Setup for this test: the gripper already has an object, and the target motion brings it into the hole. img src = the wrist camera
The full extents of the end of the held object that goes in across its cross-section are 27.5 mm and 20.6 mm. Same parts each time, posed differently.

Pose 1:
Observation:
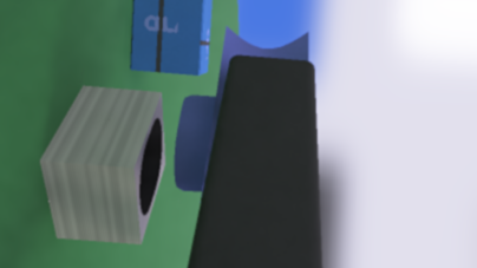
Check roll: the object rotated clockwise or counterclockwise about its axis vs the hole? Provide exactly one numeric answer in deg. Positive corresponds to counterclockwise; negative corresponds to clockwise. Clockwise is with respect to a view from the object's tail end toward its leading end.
16

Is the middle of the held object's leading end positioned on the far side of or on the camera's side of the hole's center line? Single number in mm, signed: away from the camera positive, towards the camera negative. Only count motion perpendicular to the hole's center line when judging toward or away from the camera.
3
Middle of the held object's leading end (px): [182, 141]

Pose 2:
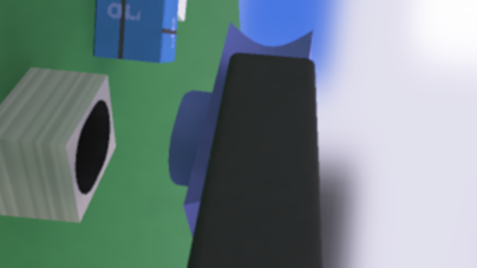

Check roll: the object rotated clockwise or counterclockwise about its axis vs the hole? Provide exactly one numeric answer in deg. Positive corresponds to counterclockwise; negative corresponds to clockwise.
19

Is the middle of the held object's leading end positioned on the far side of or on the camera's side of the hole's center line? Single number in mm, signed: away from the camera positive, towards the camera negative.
2
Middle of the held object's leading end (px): [181, 136]

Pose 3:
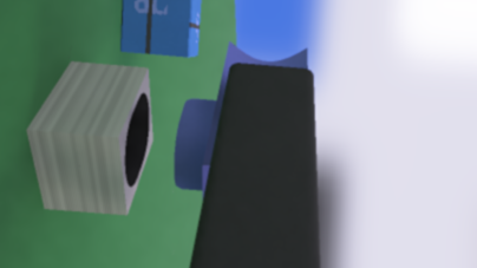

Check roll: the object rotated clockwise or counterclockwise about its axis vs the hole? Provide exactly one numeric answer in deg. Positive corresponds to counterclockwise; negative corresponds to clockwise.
0

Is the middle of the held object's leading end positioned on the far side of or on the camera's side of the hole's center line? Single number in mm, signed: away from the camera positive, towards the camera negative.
0
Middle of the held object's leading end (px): [182, 142]

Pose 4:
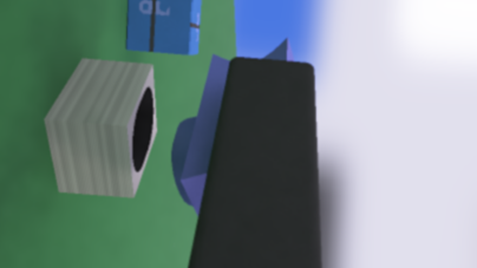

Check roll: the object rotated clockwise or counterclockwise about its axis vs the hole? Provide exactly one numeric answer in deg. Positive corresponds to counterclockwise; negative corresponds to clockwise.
0

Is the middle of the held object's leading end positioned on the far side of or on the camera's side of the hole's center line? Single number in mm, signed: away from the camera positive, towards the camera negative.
-11
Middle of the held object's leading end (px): [187, 162]

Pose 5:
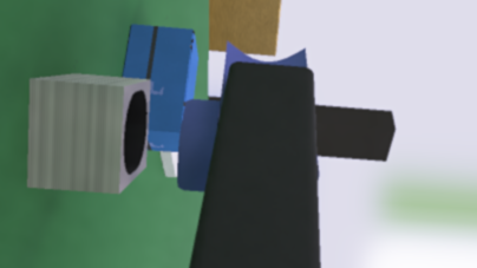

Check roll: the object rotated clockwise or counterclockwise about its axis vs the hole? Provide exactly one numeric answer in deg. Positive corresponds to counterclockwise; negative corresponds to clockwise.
29

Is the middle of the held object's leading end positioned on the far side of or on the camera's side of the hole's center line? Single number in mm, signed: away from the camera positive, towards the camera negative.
3
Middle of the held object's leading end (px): [183, 143]

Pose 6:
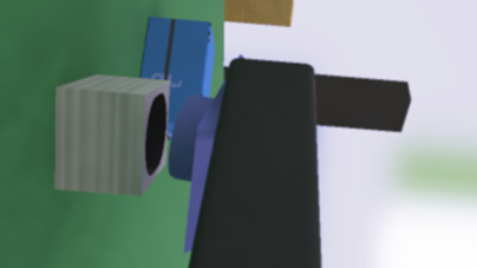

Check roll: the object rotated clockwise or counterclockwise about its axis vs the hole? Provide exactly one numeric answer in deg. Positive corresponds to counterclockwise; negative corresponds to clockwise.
13

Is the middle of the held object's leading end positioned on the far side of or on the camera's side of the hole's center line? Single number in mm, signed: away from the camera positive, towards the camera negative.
0
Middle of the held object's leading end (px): [181, 135]

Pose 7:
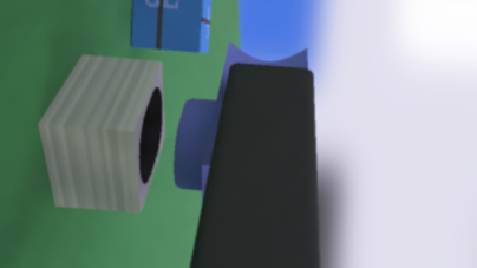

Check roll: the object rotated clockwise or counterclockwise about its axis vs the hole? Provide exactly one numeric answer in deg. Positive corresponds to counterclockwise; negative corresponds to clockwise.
0

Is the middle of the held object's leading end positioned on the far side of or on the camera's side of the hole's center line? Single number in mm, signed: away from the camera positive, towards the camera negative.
5
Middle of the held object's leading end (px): [182, 142]
